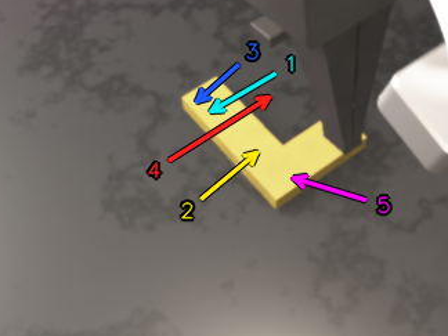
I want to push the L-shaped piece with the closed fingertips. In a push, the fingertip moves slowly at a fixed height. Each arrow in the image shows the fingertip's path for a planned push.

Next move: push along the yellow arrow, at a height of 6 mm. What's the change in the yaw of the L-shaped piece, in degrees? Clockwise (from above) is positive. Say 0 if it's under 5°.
0
